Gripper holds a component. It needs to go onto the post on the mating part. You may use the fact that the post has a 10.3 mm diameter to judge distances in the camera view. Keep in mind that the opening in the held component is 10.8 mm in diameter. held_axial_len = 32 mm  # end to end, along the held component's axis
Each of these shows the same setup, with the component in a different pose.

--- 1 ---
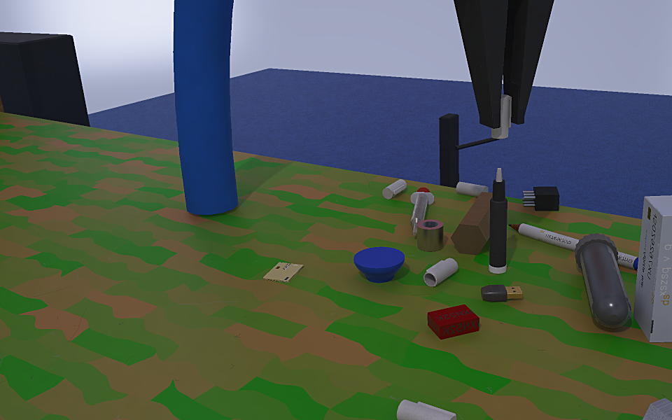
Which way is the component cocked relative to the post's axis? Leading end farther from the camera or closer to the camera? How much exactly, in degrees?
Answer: 0°
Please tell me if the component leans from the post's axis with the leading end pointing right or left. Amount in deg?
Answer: 0°

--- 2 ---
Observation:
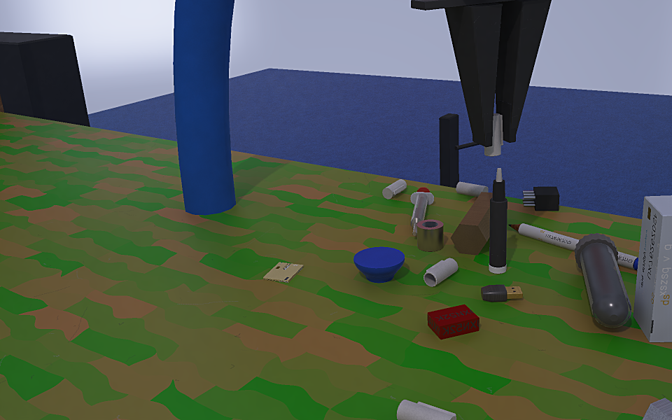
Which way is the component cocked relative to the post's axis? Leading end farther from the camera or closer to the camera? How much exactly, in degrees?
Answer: 4° closer
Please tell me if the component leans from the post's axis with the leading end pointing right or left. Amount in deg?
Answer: 3° right

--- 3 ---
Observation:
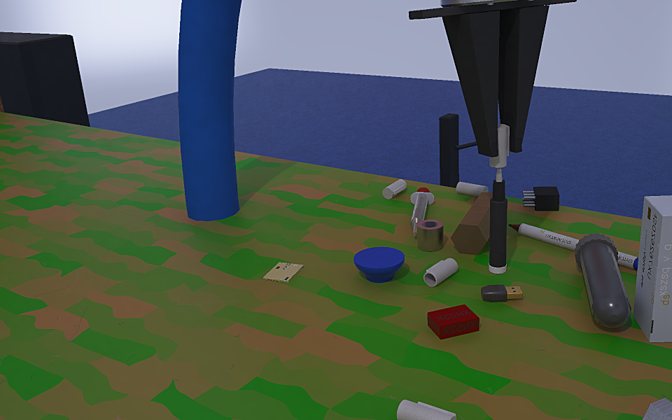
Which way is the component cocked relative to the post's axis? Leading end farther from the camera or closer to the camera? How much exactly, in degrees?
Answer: 0°
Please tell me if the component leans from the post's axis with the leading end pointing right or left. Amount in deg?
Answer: 0°

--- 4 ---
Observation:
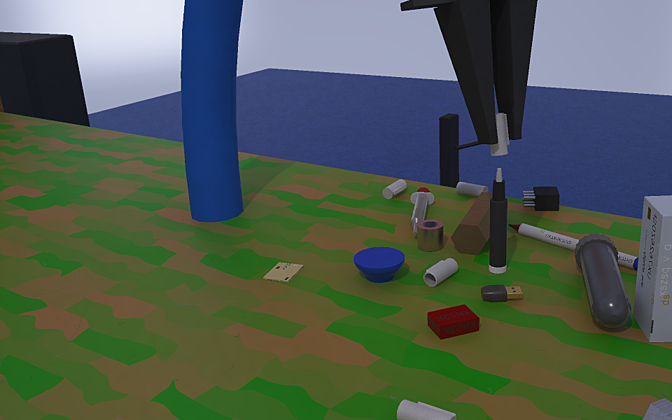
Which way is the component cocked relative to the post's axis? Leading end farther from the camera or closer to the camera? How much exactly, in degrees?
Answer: 9° closer
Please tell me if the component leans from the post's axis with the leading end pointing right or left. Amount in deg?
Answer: 7° right
